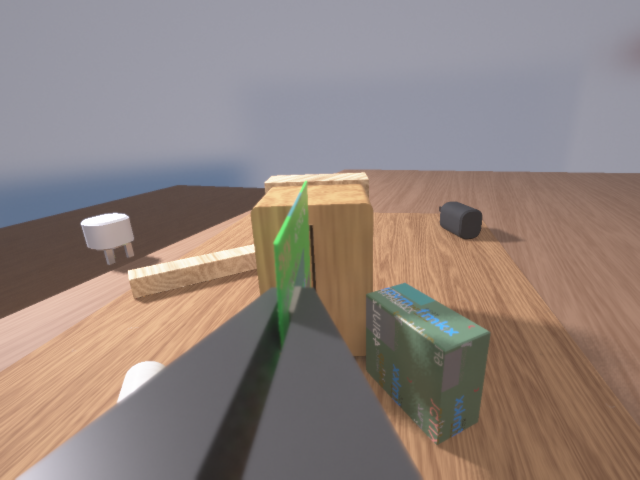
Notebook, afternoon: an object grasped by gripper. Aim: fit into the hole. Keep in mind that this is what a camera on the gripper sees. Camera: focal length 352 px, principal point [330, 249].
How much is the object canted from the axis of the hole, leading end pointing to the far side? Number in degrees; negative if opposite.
0

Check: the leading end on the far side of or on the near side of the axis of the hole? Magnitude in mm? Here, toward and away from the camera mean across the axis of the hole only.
Near side, 25.8 mm

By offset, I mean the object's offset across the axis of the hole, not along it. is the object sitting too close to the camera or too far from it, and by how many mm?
too close to the camera, 25.8 mm

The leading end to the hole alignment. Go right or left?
Right

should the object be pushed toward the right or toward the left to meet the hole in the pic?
toward the right

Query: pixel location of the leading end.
[308, 238]

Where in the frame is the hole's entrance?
[313, 273]

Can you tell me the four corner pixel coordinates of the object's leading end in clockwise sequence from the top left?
[305, 183], [307, 183], [310, 287], [308, 287]

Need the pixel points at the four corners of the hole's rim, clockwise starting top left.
[309, 226], [312, 226], [317, 316], [314, 316]

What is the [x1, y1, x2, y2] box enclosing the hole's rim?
[309, 226, 317, 316]

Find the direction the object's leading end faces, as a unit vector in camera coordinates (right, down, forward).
[0.01, -0.34, 0.94]

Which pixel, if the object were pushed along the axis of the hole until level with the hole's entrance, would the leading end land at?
[310, 226]

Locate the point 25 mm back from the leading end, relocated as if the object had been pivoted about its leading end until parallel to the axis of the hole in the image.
[303, 257]
